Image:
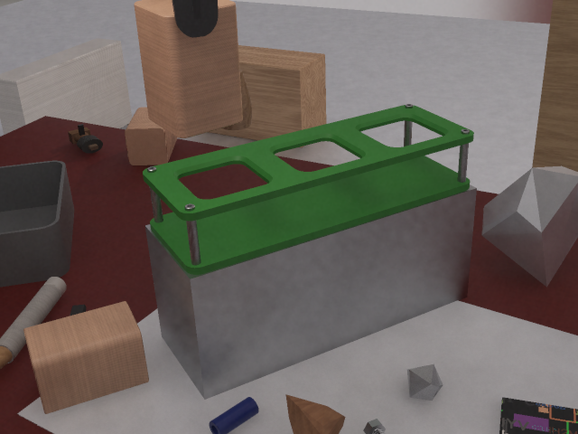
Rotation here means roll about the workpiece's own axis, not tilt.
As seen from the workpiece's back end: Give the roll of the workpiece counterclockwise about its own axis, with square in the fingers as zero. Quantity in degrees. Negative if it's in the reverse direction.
15
